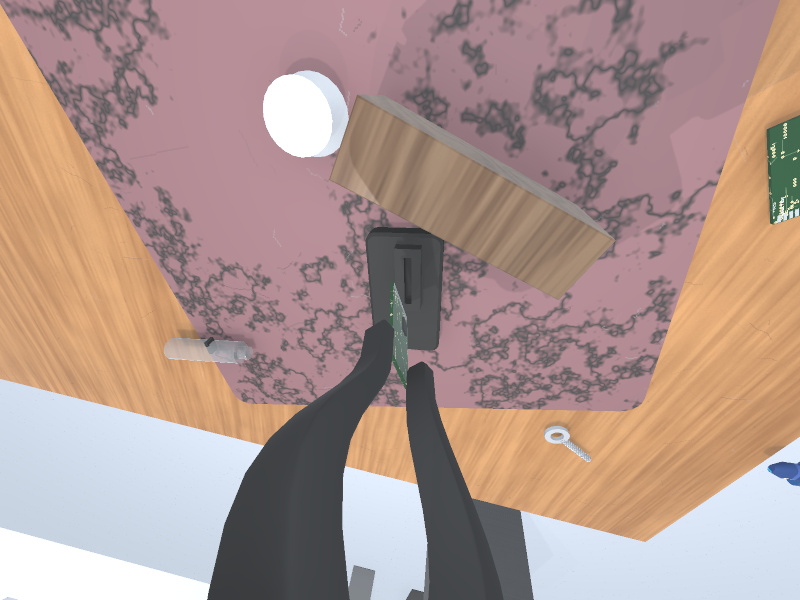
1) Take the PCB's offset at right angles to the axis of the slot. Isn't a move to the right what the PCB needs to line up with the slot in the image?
Yes
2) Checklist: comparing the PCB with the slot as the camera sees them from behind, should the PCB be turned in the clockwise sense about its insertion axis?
Yes
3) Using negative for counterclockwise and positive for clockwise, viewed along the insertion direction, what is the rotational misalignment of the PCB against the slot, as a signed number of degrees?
-12.9°
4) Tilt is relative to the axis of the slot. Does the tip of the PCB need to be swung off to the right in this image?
Yes.
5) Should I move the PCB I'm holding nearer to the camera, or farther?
I should move it nearer.
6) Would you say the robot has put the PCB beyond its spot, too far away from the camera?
Yes
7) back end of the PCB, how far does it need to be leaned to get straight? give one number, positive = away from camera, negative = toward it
-7.2°
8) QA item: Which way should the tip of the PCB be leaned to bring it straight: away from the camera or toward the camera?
The tip should be leaned 7.2° away from the camera.
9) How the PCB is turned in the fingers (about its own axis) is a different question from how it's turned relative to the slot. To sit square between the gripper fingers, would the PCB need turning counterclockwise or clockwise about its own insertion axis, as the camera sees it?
Counterclockwise
